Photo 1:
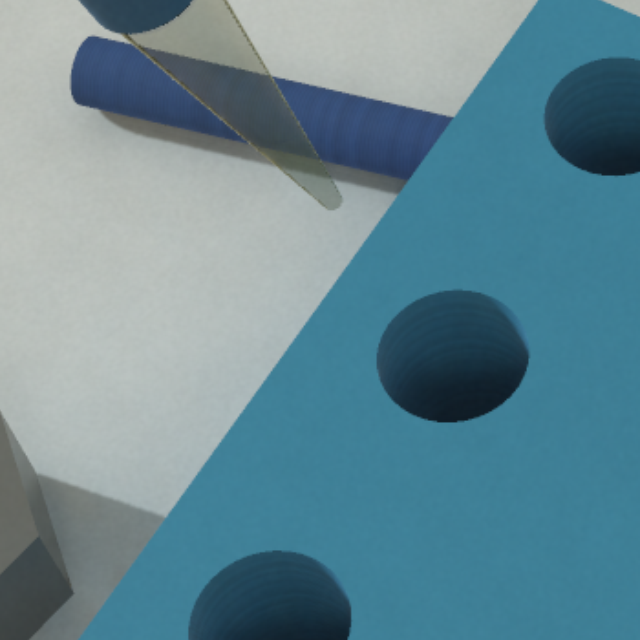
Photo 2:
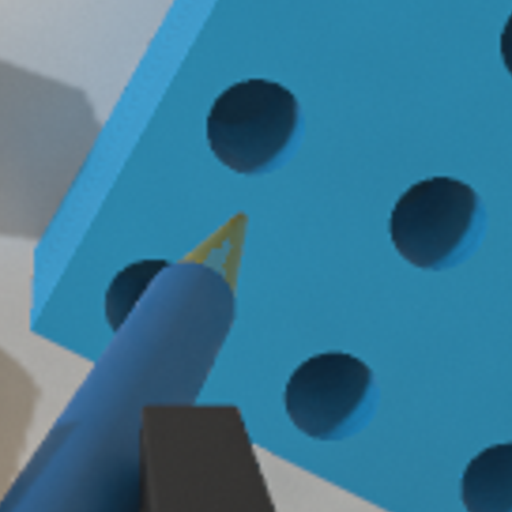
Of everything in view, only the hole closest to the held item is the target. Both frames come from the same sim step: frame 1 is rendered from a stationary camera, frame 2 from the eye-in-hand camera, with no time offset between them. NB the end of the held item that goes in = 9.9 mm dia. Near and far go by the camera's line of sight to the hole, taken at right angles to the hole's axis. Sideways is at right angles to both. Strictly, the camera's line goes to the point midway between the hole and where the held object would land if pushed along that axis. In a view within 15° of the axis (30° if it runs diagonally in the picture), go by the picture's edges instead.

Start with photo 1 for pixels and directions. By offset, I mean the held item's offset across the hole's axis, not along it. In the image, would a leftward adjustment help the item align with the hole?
No
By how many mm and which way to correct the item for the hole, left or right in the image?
8 mm right
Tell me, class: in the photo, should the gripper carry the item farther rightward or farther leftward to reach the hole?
It should carry it farther rightward.
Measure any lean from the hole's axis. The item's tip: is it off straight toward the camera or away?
Toward, by 6°.
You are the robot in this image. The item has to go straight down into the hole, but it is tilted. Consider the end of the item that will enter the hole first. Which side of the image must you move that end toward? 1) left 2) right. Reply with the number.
1
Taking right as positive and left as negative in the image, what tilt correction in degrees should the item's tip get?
-16°
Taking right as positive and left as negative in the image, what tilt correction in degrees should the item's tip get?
-16°
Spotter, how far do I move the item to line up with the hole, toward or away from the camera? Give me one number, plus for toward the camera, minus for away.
-2 mm
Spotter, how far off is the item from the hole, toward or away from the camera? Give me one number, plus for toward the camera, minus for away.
+2 mm
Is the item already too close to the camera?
Yes
